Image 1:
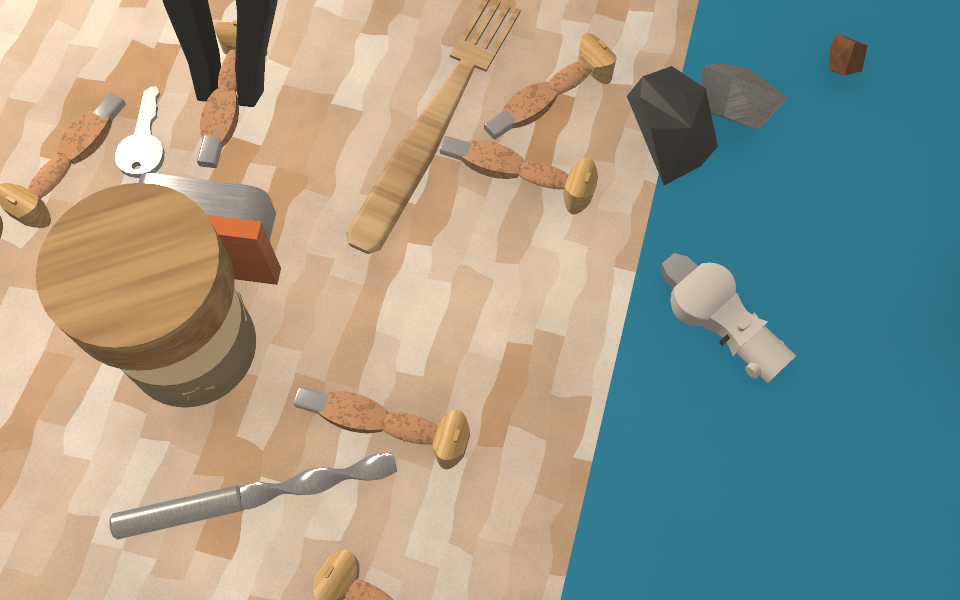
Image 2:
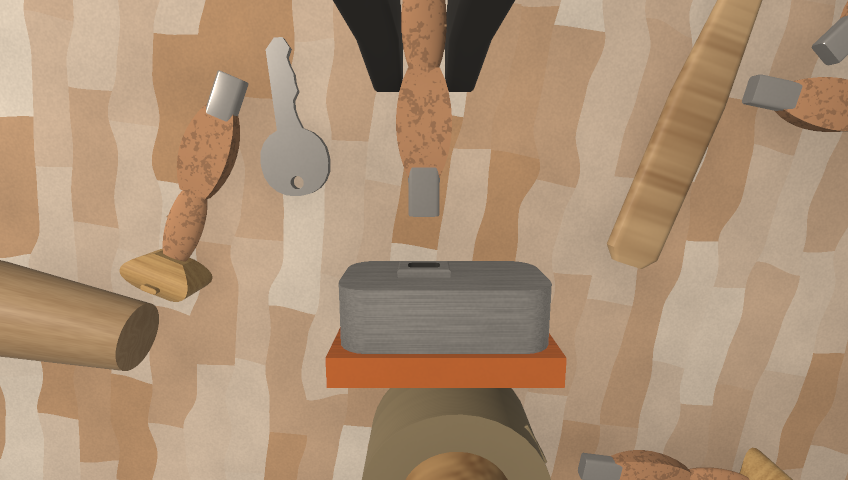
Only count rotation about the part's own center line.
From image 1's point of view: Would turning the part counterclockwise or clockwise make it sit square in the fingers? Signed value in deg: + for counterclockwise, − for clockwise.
0.0
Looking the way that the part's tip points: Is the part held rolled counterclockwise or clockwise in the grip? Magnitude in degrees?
0.0°
